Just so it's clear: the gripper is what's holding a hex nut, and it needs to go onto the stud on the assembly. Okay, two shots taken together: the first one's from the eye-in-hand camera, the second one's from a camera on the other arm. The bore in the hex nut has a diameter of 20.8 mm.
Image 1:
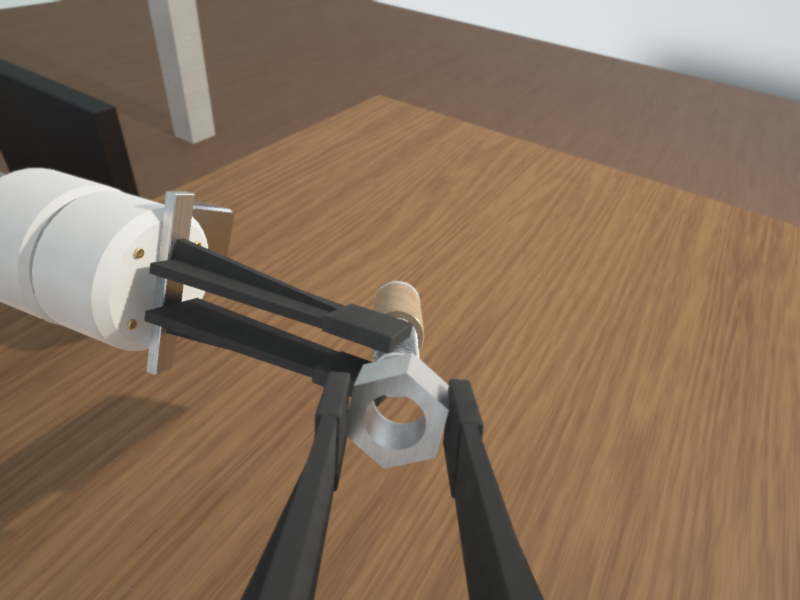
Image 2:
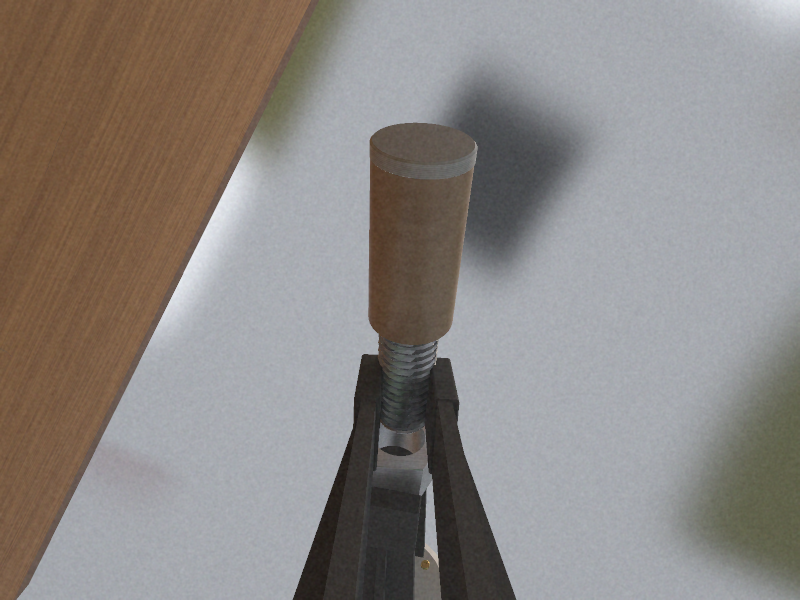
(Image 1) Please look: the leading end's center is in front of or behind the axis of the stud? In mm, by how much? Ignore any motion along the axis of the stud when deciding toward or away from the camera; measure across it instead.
Behind, 1.4 mm
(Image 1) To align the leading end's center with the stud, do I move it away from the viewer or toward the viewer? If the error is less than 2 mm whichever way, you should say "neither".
neither
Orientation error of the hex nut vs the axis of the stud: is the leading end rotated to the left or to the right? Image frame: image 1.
Right
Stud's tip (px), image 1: [396, 376]
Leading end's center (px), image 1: [401, 397]
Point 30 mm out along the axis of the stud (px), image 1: [395, 413]
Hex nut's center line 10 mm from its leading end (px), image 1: [397, 411]
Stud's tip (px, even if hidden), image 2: [403, 413]
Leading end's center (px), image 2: [398, 435]
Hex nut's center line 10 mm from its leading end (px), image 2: [396, 453]
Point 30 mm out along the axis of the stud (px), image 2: [399, 462]
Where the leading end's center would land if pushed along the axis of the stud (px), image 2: [400, 408]
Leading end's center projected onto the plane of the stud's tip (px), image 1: [401, 379]
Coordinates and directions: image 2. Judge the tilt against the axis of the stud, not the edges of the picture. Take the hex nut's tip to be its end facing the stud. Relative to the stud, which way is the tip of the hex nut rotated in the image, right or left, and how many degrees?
Right, 3.0 degrees
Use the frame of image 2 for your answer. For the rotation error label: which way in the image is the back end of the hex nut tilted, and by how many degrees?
Left, 3.0°
